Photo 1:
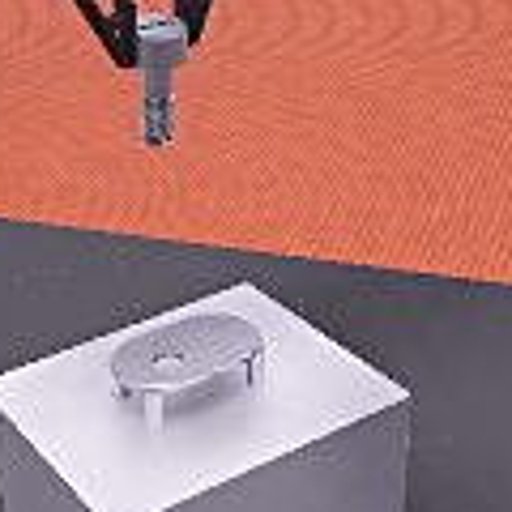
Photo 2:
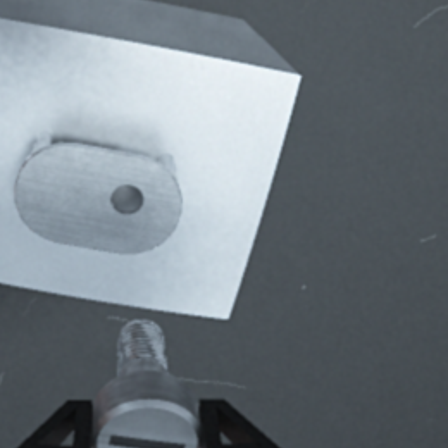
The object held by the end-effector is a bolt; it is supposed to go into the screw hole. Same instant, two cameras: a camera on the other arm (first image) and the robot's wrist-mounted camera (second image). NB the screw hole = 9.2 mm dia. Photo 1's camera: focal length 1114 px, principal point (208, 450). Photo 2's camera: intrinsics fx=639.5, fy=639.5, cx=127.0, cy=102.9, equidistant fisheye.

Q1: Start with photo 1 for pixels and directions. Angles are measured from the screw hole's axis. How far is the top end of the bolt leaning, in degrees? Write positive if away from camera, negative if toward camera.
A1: -5°
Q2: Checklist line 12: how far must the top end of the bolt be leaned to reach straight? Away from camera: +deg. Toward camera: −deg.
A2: 5°
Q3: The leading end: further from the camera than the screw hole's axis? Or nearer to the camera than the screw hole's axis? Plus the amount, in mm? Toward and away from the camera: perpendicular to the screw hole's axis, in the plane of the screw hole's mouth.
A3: 6 mm nearer
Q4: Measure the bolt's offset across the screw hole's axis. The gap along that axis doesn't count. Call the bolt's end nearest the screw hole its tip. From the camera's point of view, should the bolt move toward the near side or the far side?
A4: Toward the far side.
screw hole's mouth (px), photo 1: (168, 360)
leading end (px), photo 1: (157, 140)
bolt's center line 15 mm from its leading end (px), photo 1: (155, 81)
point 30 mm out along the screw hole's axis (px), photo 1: (160, 268)
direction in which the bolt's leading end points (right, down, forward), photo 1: [-0.01, 0.74, 0.67]
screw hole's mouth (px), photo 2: (127, 199)
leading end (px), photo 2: (140, 337)
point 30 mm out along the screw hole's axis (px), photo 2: (127, 255)
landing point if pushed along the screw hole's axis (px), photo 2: (136, 179)
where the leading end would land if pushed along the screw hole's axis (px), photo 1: (176, 371)
